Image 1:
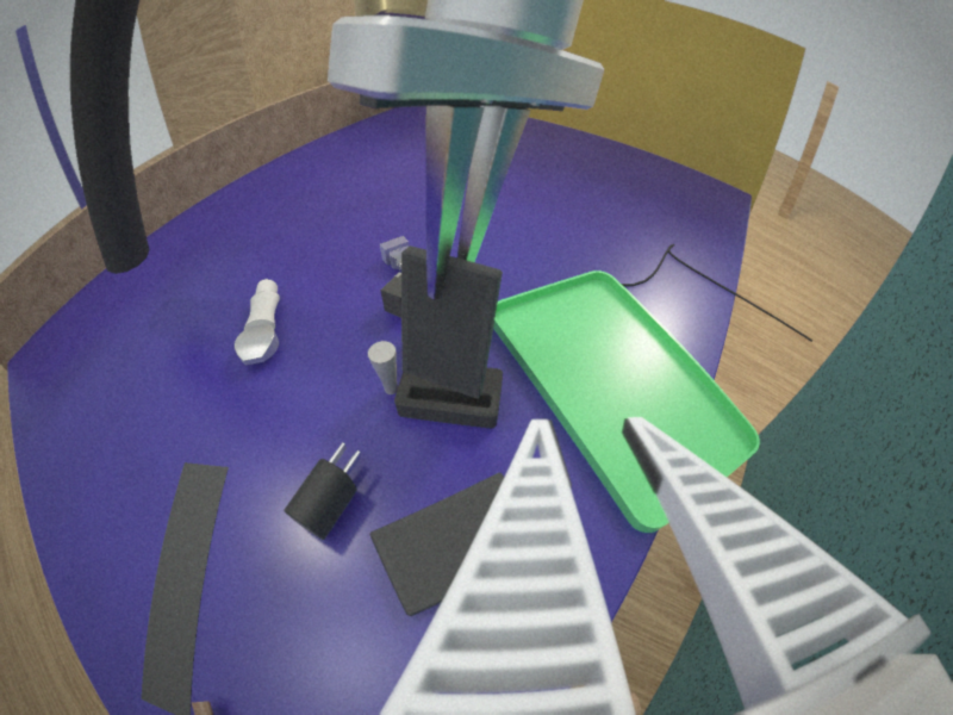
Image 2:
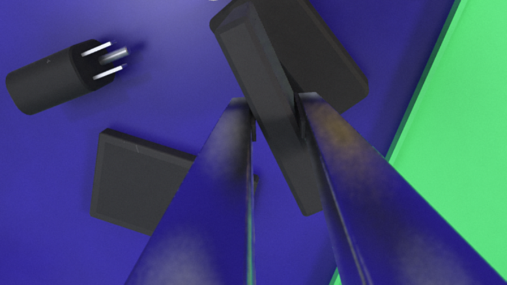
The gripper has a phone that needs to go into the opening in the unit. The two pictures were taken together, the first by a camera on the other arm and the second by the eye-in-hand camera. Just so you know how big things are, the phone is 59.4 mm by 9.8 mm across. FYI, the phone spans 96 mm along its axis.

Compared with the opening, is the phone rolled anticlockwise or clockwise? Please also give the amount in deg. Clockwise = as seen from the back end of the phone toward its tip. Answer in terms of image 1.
14 degrees clockwise

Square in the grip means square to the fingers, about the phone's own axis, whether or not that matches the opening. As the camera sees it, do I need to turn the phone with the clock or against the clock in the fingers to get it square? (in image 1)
with

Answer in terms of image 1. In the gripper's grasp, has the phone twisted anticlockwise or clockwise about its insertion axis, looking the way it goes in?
Anticlockwise

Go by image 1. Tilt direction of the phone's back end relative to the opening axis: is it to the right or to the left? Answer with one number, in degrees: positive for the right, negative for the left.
7

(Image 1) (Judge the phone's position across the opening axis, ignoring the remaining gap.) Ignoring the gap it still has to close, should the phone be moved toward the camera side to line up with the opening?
Yes

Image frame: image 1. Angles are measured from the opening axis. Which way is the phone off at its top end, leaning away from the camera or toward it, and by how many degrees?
Away from the camera, 9°

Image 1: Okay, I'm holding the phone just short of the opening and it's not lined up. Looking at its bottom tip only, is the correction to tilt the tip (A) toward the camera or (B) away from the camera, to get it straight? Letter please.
B

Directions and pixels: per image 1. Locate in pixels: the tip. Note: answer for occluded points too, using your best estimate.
(441, 382)

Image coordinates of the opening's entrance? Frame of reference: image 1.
(449, 396)

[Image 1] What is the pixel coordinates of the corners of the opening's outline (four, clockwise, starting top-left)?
(410, 385), (491, 395), (490, 407), (407, 397)

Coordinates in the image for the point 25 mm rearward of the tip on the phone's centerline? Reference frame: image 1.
(443, 355)

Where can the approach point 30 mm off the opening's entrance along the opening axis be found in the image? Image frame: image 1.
(447, 370)

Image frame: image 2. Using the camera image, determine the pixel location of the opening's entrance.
(274, 73)

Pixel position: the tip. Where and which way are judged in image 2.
(269, 65)

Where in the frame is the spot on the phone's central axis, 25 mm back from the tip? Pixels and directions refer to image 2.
(270, 75)

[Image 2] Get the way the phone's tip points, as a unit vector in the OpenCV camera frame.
[0.01, -0.32, 0.95]

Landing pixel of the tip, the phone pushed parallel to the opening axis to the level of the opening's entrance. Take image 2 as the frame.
(273, 60)

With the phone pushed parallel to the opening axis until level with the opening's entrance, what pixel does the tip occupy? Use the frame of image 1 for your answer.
(442, 391)
